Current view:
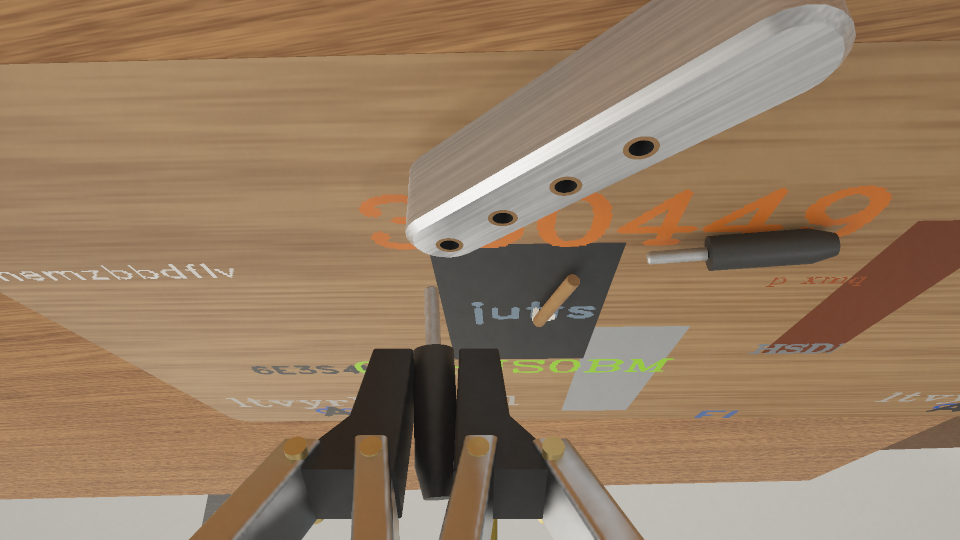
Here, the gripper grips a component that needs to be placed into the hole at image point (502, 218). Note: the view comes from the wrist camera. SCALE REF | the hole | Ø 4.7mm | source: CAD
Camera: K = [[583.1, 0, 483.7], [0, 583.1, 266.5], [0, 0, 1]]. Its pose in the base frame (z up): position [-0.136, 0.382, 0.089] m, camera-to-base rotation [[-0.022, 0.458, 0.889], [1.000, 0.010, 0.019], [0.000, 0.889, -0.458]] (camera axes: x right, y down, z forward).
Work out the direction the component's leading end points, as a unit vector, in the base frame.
[0.01, -0.07, -1.00]
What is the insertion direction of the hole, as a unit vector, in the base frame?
[0.00, 0.00, -1.00]
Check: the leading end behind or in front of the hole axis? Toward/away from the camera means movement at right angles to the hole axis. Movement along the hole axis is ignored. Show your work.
Leading end at (431, 288), hole at (502, 218)
Gap along the axis ≈ 2.1 mm
Pushed straight in, it lands at (431, 281)
Its miss has a component of 63.8 px away from the viewer
Scale that way ≈ 1.93 px/mm
Offset = 63.8 / 1.93 = 33.1 mm
Answer: Behind
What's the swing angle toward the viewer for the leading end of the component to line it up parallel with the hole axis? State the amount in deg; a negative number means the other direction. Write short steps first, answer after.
If it were straight, the component would be seen about 65° from end-on
It's seen about 64° from end-on
Its rear end leans 65 - 64 = 1° toward the viewer, so its leading end points away from the viewer
Answer: 1
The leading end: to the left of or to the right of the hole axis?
Left
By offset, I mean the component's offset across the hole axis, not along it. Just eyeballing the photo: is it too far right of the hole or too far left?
It's too far left.
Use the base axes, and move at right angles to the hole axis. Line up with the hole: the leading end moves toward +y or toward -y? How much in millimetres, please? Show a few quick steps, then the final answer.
Move to the right ≈ 17.2 mm, along [0.02, 1.00, 0.00]
Move away from the viewer ≈ -33.2 mm, along [1.00, -0.02, 0.00]
y: 17.2 × 1.0 + -33.2 × -0.02 = 17.9 mm
Answer: 17.9 mm +y
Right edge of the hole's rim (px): (513, 218)
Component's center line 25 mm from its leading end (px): (434, 377)
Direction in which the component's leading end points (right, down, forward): [-0.07, -0.88, 0.46]
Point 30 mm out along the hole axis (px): (505, 345)
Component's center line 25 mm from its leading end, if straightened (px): (427, 378)
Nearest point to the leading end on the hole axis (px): (502, 226)
